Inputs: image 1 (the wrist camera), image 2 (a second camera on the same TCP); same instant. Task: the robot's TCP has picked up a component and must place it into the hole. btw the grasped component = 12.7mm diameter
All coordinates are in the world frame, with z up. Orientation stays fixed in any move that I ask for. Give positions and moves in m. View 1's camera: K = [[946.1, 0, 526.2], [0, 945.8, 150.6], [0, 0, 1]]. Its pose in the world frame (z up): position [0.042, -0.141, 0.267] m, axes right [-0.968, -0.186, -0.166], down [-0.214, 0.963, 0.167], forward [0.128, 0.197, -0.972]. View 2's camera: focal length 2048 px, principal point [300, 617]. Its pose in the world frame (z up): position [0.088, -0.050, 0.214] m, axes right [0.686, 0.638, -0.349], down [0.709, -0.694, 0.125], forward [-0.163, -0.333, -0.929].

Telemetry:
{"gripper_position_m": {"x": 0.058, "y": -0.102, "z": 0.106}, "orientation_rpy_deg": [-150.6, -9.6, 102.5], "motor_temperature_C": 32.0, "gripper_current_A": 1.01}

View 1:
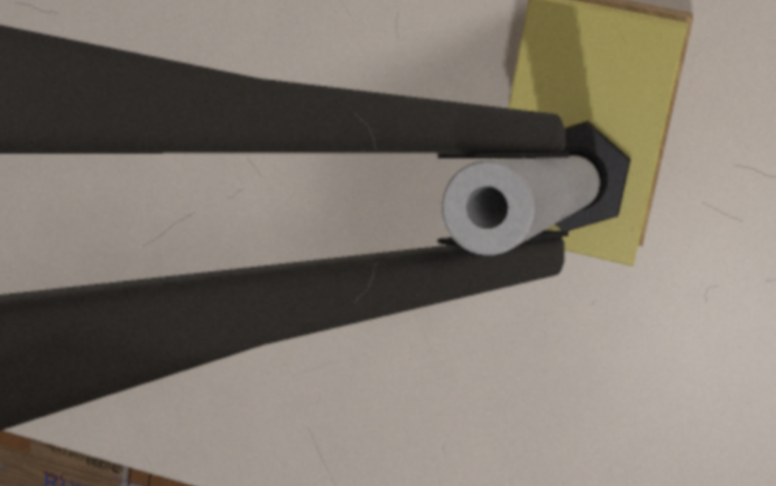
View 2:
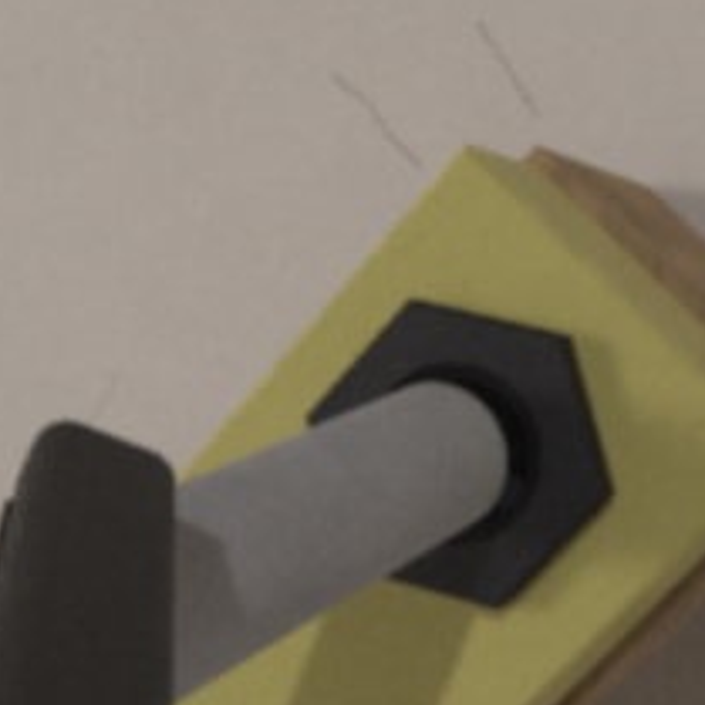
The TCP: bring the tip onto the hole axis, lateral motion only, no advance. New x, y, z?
{"x": 0.058, "y": -0.102, "z": 0.106}
